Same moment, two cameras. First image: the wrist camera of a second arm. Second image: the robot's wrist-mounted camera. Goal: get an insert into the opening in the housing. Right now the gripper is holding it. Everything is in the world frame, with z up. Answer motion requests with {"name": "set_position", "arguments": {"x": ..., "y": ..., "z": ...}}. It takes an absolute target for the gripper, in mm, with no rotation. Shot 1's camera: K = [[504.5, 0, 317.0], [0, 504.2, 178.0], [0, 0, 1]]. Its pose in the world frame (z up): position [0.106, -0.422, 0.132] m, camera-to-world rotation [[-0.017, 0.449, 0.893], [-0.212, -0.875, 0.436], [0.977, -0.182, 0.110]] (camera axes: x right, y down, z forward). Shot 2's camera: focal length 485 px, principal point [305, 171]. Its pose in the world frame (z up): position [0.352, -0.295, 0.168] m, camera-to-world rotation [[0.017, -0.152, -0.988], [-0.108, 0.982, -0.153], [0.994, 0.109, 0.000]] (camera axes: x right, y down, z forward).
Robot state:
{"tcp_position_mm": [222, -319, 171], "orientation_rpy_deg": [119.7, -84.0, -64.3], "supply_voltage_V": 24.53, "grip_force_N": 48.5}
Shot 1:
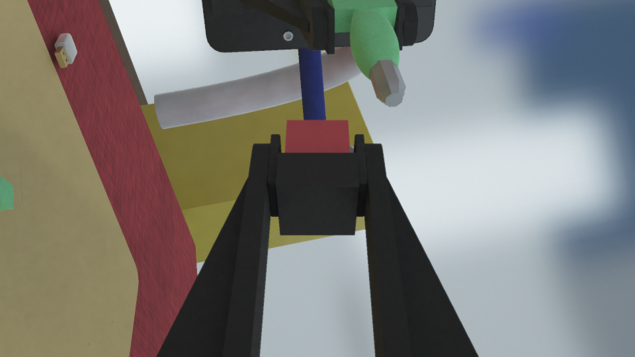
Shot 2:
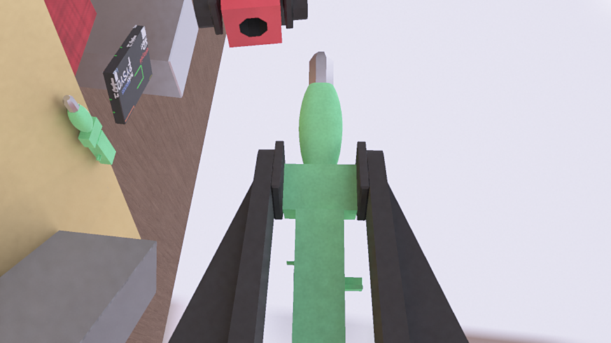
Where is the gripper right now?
[222, -319, 171]
